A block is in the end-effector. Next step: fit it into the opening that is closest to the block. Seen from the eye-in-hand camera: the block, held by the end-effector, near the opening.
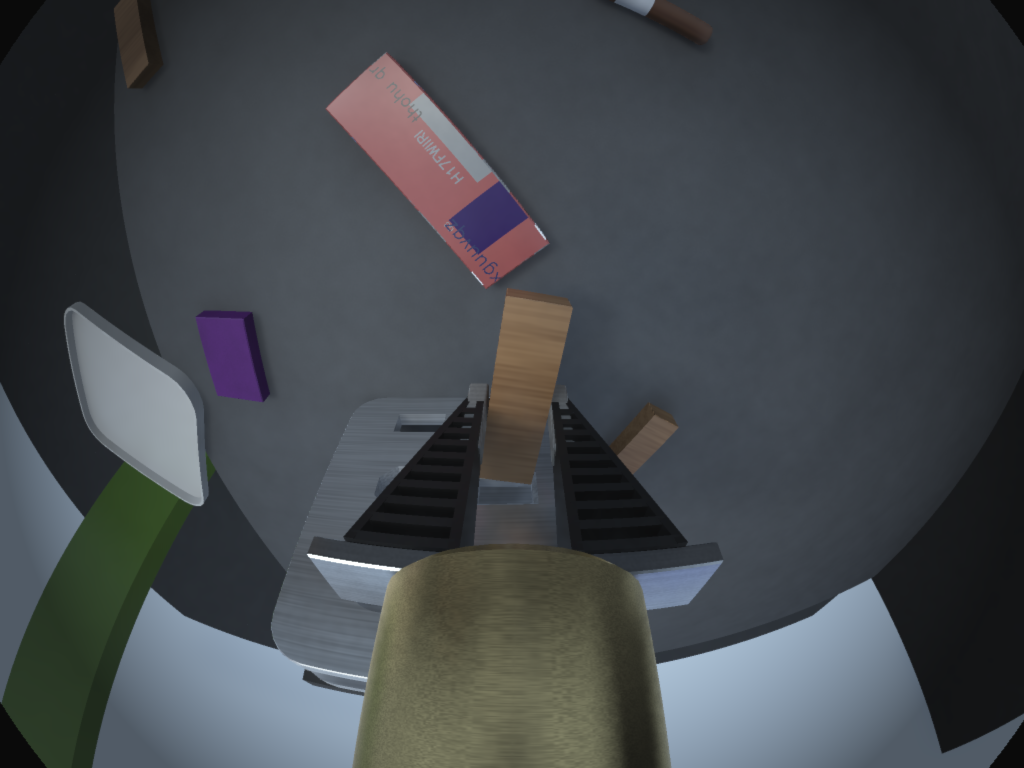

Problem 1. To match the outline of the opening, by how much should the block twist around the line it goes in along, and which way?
Anticlockwise, 3°.
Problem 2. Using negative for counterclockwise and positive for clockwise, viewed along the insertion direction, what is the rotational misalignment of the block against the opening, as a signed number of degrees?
+3°
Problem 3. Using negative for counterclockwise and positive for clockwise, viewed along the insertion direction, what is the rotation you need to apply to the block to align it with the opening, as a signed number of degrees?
-3°
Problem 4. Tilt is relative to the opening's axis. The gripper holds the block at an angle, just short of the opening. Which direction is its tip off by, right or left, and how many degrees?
Left, 9 degrees
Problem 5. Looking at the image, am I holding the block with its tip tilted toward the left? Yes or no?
Yes
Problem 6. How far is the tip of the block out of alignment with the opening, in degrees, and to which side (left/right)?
9 degrees, left
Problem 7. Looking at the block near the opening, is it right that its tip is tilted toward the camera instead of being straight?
Yes
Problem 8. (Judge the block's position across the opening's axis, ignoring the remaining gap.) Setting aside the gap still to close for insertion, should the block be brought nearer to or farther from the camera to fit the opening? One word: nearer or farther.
nearer
